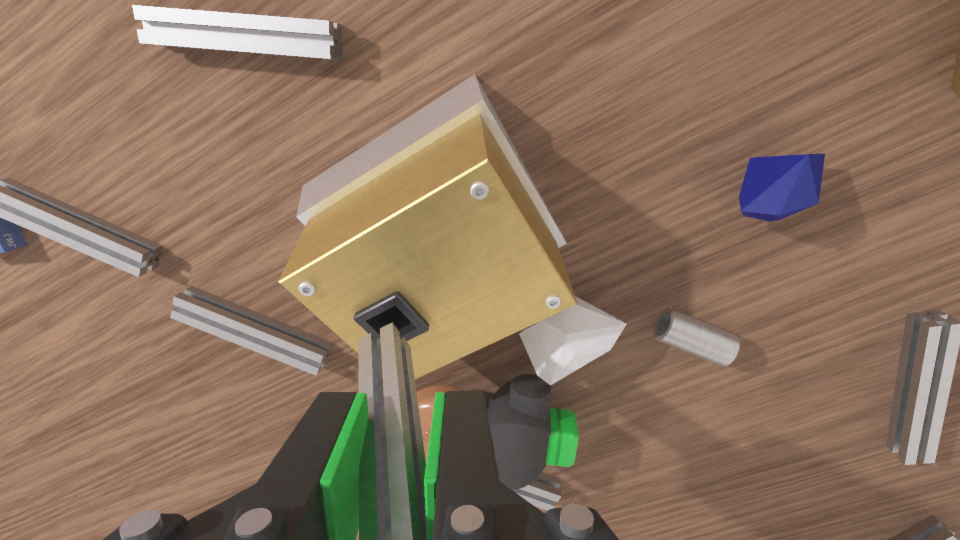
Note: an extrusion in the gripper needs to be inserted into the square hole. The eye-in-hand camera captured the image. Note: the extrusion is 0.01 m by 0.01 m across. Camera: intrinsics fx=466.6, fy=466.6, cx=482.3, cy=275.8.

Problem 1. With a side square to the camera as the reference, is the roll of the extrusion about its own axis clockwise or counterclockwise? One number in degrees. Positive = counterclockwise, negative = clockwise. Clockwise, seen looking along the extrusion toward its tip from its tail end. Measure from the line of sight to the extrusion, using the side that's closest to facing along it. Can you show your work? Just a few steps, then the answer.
Across its tip, its midline runs from (368, 350) to (401, 334)
Square to the camera, that would run from (365, 344) to (403, 340)
So it's rolled about 27° counterclockwise
=> +27
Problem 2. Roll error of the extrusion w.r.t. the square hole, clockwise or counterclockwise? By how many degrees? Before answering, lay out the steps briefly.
Across its tip, its midline runs from (368, 350) to (401, 334)
Matched to the square hole, that would run from (370, 352) to (400, 333)
So it's rolled about 8° clockwise
=> clockwise, 8°
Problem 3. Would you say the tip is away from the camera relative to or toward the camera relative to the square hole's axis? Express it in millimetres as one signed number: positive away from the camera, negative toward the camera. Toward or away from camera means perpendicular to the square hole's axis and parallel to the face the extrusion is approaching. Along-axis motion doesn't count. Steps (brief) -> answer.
Tip at (385, 342), square hole at (391, 324)
Gap along the axis ≈ 8.3 mm
Pushed straight in, it lands at (388, 321)
Its miss has a component of 2.6 px toward the camera
Scale that way ≈ 2.62 px/mm
Offset = 2.6 / 2.62 = 1.0 mm
=> -1.0
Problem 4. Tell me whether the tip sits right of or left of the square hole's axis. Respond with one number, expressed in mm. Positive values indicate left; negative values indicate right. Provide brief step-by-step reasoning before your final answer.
Tip at (385, 342), square hole at (391, 324)
Gap along the axis ≈ 8.3 mm
Pushed straight in, it lands at (388, 321)
Its miss has a component of 3.8 px left
Scale that way ≈ 3.58 px/mm
Offset = 3.8 / 3.58 = 1.1 mm
=> +1.1
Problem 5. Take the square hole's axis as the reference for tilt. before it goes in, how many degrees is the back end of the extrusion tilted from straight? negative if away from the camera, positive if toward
+4°
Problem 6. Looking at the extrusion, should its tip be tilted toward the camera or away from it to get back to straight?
toward
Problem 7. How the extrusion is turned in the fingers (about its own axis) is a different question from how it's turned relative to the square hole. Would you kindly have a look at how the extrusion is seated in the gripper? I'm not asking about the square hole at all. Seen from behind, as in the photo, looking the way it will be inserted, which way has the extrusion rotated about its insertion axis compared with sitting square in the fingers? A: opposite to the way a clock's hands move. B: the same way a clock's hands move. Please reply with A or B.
A
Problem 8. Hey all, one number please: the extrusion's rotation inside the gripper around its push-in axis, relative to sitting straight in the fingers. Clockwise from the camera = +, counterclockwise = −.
-24°
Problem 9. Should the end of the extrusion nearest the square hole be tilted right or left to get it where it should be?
right
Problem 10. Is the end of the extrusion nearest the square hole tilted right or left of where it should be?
left
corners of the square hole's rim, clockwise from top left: (365, 321), (395, 305), (417, 328), (388, 343)
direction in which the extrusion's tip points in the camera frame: [-0.22, -0.55, 0.80]
